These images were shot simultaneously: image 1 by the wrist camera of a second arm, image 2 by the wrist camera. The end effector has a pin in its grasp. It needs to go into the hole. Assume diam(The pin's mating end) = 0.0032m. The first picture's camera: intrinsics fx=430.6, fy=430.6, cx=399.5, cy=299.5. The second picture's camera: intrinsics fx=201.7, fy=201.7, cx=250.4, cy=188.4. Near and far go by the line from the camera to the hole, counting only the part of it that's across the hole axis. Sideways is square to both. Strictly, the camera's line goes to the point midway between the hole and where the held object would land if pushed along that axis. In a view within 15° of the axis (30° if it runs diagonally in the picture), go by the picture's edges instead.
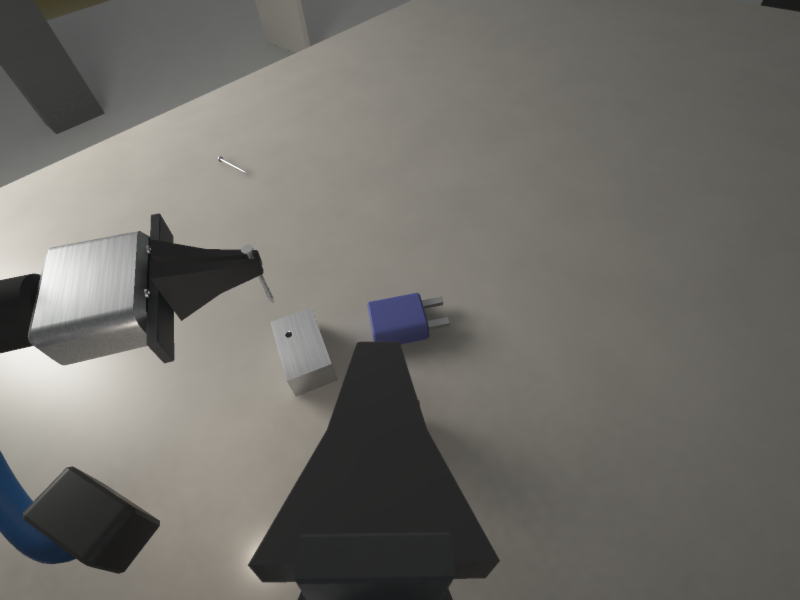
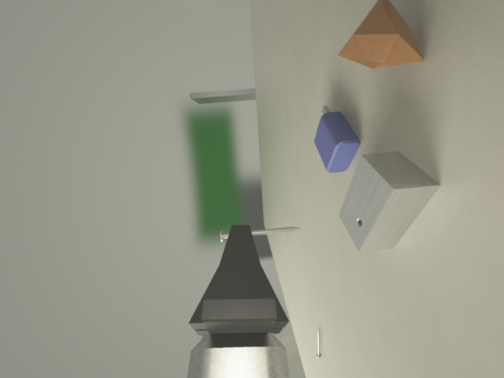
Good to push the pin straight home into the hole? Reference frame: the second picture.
Yes. It's lined up and straight, so slide it straight in.
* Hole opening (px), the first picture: [288, 334]
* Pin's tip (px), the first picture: [273, 303]
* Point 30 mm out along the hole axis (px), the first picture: [277, 311]
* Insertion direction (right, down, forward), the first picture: [0.07, 0.62, 0.78]
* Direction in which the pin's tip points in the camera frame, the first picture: [0.07, 0.63, 0.78]
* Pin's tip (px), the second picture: [300, 228]
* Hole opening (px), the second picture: [359, 222]
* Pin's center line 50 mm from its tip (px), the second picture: [225, 235]
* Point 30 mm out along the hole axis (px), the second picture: [315, 227]
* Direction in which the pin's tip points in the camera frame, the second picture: [1.00, -0.09, 0.03]
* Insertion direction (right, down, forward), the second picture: [1.00, -0.09, 0.04]
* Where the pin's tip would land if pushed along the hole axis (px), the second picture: [359, 222]
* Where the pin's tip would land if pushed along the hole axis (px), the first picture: [288, 335]
